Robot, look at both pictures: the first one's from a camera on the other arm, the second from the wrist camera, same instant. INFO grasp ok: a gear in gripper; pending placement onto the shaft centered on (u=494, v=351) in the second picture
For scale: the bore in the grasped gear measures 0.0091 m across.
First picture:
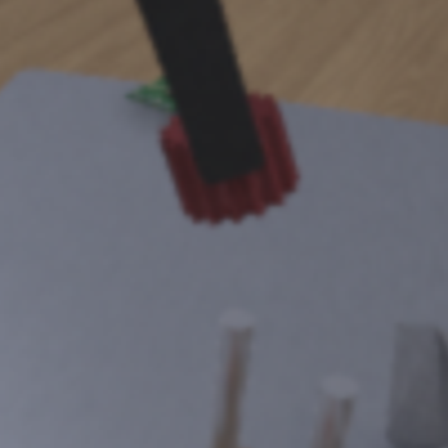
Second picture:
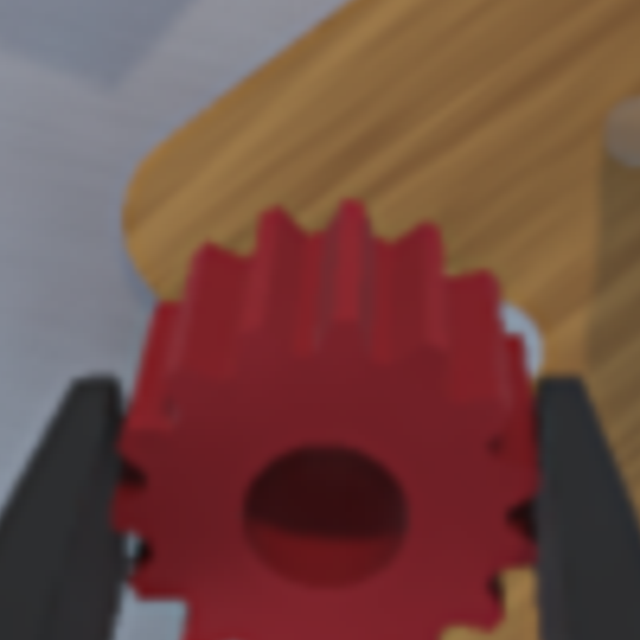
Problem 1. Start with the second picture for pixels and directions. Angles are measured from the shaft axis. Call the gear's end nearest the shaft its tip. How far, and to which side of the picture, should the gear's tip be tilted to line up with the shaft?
4° to the left
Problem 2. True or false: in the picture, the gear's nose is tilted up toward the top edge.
True
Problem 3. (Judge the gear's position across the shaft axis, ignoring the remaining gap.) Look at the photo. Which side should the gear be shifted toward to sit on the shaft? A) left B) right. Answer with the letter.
B
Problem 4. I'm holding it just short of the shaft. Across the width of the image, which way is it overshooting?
To the left.
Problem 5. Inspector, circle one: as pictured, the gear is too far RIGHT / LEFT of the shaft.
Left
